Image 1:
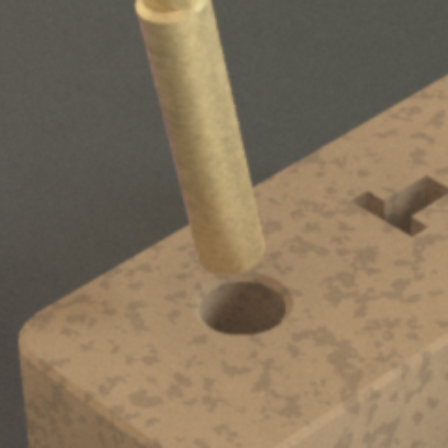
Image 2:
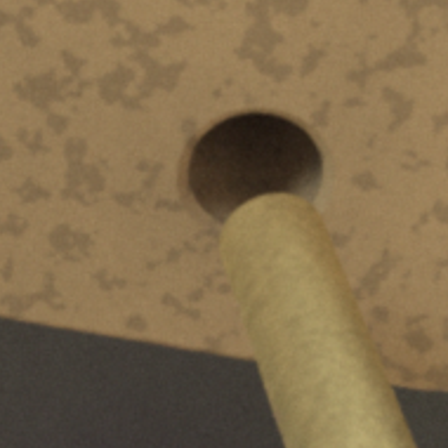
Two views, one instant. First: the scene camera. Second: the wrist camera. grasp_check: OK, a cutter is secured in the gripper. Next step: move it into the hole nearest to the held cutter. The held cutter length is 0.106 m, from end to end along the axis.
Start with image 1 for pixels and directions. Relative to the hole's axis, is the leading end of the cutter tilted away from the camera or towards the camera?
Away

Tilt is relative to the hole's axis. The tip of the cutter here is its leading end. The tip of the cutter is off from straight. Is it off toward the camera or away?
away

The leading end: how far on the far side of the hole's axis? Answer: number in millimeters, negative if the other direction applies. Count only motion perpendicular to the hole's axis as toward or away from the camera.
0

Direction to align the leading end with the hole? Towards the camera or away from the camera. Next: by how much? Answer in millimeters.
0 mm

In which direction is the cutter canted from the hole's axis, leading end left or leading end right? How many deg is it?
Right, 8°

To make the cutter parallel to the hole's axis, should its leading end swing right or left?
Left
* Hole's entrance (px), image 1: [242, 303]
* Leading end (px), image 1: [232, 256]
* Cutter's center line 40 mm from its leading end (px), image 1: [181, 40]
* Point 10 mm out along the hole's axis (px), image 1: [240, 248]
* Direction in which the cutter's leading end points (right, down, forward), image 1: [0.21, 0.70, 0.68]
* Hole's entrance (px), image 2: [256, 177]
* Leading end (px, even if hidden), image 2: [270, 233]
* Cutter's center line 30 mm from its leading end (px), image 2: [346, 436]
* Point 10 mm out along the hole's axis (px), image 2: [259, 232]
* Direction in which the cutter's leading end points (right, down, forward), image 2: [-0.28, -0.53, 0.80]
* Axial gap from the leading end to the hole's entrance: 9 mm
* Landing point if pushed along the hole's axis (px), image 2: [267, 184]
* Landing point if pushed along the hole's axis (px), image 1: [234, 305]

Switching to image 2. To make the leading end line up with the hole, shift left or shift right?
Left

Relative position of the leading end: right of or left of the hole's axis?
Right

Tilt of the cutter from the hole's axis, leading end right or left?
Left

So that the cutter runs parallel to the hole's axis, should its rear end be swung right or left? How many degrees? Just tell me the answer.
Left, 10°

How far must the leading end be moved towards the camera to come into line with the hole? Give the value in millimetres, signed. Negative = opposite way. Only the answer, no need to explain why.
1

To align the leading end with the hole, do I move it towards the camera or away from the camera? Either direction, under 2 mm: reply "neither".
neither
